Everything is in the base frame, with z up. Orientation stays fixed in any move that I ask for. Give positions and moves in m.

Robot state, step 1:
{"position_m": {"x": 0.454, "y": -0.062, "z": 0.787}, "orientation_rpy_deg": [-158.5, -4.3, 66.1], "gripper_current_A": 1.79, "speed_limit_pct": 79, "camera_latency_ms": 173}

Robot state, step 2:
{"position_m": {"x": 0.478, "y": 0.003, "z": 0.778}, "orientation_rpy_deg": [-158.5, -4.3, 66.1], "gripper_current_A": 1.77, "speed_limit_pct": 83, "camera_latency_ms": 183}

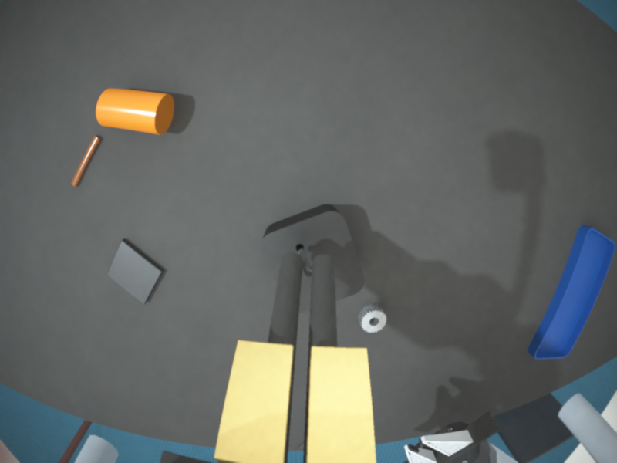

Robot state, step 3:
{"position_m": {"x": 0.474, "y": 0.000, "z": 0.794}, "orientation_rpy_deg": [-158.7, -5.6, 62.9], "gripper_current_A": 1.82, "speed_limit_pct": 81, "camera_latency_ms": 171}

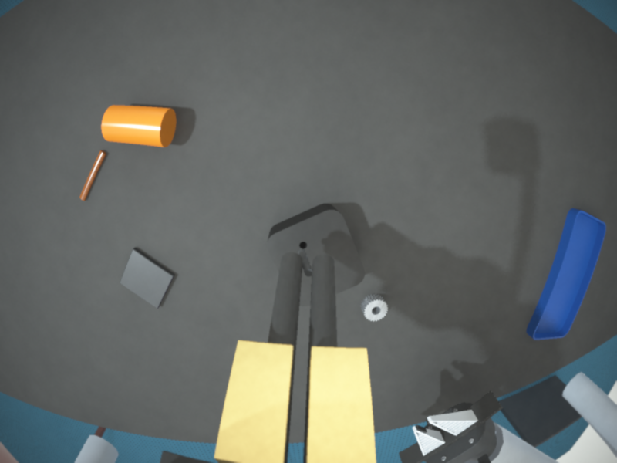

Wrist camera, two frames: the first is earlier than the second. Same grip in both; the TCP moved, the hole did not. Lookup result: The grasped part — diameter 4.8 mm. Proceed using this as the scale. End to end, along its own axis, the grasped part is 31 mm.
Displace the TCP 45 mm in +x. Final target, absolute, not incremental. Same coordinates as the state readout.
{"x": 0.519, "y": 0.000, "z": 0.794}
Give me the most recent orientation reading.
[-158.7, -5.6, 62.9]
